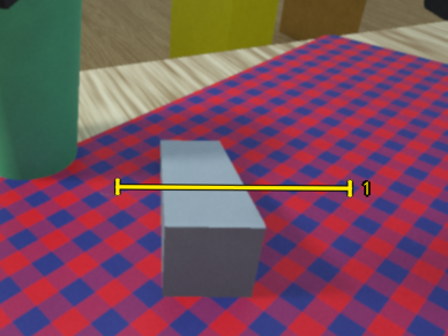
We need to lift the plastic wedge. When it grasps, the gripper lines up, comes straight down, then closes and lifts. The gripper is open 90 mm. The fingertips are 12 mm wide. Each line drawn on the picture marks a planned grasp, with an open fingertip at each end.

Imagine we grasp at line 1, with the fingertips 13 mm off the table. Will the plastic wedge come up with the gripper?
Yes.
